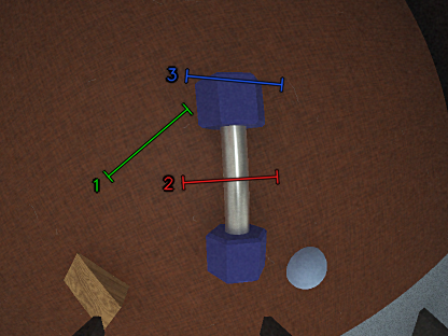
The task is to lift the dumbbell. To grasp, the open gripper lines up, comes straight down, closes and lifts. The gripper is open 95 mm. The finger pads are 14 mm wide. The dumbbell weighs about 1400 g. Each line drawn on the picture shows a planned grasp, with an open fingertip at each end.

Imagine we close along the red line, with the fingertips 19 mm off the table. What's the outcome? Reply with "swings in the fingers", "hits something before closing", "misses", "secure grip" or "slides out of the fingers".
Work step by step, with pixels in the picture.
Open fingertips: (183, 182) and (277, 176)
Way in: clear.
The fingers overlap it by 20 mm from their tips.
Width at the pads: 23 mm
Once gripped, the pads press on it head-on.
Weight: about 1400 g
Center of mass: (236, 180), 0 mm horizontally from the middle of where it's gripped
The pads can hold that.
Answer: secure grip
